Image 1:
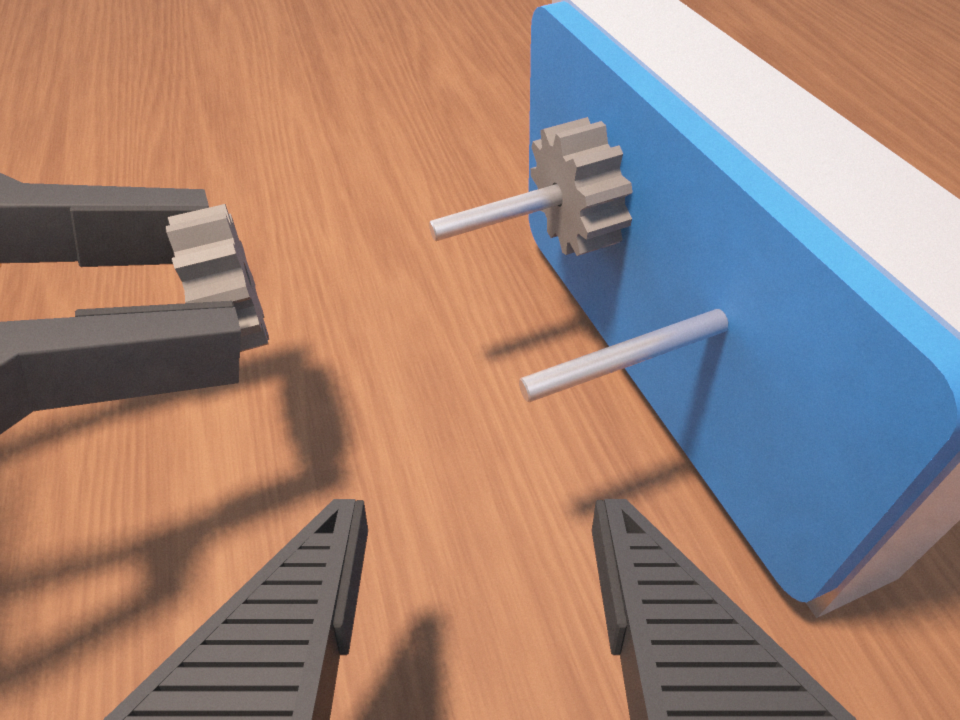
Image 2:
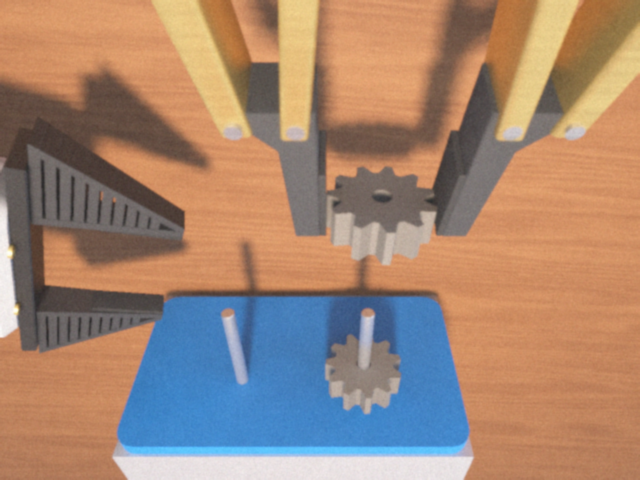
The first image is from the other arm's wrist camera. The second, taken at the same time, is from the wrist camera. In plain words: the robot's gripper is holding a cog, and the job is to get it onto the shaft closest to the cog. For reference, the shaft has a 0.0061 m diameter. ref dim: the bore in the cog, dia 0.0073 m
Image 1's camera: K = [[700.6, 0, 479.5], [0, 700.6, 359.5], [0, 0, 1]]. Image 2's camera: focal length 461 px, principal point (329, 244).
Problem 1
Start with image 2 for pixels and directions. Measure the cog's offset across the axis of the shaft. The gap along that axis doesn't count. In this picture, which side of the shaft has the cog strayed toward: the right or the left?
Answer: It has strayed toward the right.
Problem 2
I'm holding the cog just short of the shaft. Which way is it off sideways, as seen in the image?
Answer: Right.
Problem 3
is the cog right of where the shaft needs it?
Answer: yes
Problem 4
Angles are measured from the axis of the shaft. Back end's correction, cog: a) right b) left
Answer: b
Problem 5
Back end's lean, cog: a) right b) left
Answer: a
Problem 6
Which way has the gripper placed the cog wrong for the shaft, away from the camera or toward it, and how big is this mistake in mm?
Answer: Toward the camera, 3.0 mm.
